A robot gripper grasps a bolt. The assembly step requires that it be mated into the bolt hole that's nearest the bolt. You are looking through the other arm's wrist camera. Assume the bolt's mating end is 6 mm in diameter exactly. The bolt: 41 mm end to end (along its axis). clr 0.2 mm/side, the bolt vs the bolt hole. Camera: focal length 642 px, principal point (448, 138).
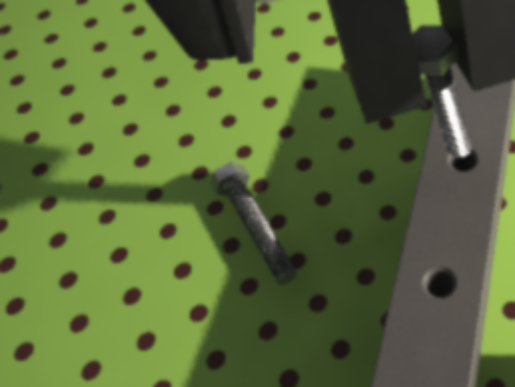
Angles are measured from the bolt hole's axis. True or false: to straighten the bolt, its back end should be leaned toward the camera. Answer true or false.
false

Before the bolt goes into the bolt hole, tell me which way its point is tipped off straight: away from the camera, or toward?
Away

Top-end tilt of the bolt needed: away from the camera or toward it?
The top end needs tilting 2° away from the camera.

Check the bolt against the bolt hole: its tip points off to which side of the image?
Right
